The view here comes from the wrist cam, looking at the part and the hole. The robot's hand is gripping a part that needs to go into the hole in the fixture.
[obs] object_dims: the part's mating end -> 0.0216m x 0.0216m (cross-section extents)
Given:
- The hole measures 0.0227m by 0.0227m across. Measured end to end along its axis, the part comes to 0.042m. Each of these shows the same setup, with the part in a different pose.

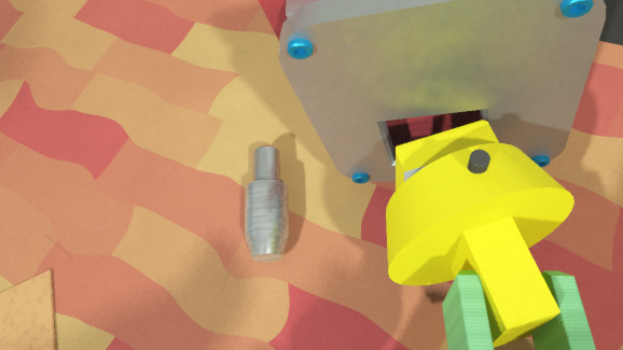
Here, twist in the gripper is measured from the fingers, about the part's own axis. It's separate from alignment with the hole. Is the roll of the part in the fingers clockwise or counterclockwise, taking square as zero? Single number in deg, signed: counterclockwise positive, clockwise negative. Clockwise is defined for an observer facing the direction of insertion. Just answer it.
6

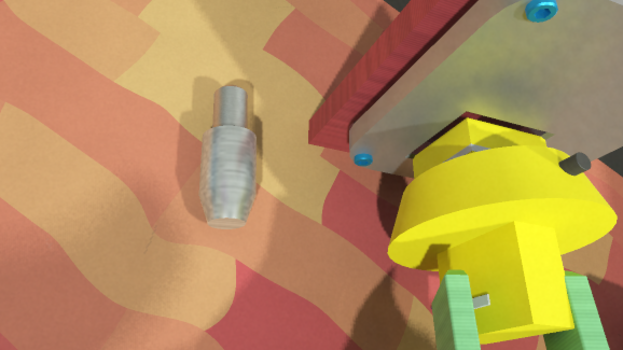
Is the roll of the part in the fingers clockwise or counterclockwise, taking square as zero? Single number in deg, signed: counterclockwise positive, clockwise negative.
-25

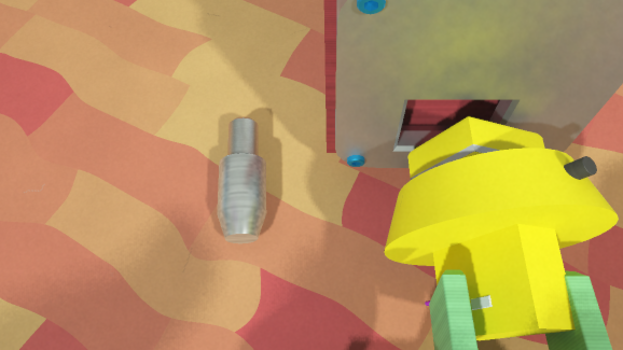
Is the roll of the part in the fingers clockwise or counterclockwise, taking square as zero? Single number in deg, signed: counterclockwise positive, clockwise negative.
-28

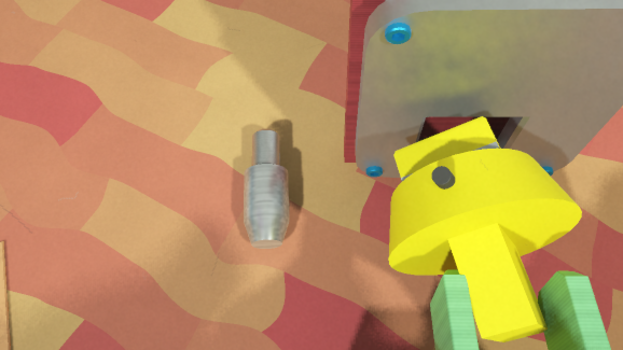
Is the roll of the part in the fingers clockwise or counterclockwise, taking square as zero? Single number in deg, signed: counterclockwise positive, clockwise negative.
26
